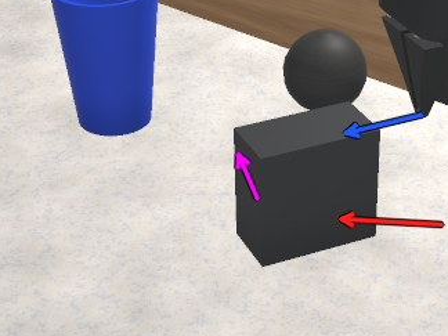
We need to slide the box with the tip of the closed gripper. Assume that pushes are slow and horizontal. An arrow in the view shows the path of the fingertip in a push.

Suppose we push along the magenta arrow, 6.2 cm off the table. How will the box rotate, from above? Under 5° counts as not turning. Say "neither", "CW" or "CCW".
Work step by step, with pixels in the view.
The push goes from [257, 198] to [238, 154].
In the view, it goes mostly up.
The center of mass is at [306, 183]. Projected to the push's height, it's at [306, 156].
The push's line passes left of the center of mass.
Pushing up, left of the center of mass, turns it clockwise.
Answer: CW
